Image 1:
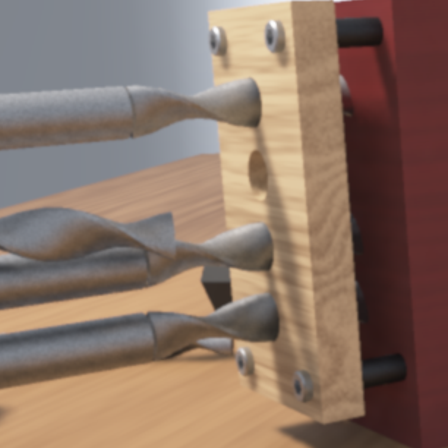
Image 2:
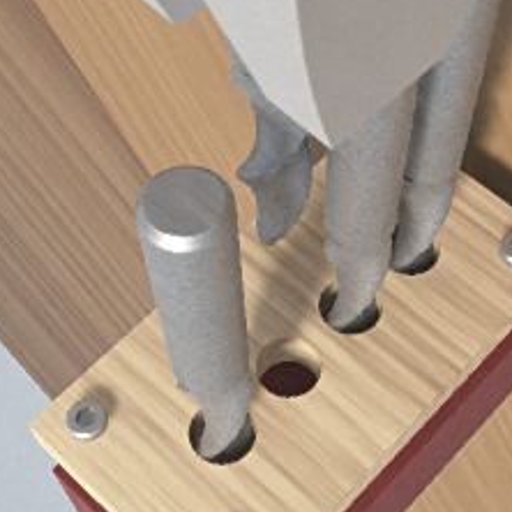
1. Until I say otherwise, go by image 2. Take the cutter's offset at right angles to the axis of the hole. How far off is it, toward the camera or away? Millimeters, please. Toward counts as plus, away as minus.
-11.7 mm
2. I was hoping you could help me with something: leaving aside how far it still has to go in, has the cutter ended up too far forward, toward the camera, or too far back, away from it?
back
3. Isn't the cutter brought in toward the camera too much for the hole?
No
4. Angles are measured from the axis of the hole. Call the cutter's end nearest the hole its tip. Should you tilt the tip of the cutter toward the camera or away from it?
toward
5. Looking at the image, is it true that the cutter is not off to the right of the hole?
Yes
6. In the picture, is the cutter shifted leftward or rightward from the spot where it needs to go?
It's shifted leftward.
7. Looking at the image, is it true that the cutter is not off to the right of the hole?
Yes
